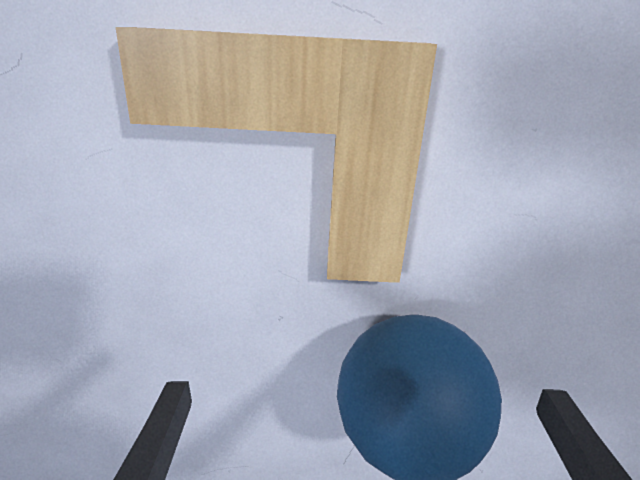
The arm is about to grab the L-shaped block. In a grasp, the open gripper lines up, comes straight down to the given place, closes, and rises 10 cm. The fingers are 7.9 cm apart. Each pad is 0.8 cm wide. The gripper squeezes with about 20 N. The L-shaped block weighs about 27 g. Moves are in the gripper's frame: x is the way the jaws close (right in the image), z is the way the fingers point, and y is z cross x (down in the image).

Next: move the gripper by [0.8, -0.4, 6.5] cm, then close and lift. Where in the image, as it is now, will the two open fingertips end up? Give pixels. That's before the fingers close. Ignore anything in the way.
[262, 245] and [482, 249]

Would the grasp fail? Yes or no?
Yes

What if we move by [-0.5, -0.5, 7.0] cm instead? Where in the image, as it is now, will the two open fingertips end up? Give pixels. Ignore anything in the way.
[230, 235] and [442, 239]

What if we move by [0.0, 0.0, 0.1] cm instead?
[191, 387] and [536, 395]

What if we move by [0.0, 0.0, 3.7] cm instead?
[225, 298] and [484, 303]

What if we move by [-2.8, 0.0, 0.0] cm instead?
[68, 388] and [415, 396]
